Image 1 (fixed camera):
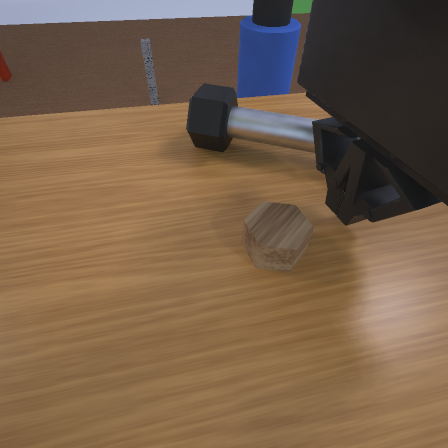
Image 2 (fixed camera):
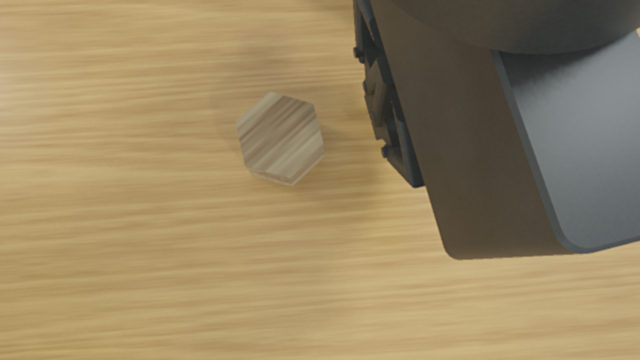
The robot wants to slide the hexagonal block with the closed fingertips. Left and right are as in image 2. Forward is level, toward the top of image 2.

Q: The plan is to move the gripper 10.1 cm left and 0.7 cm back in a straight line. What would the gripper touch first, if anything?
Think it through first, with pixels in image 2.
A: Path of the gripper's tip: (395, 112) to (165, 126)
Height above the table: 1.4 cm to 1.4 cm
After 2.4 cm, a finger hits the hexagonal block at (321, 142).
Answer: The hexagonal block
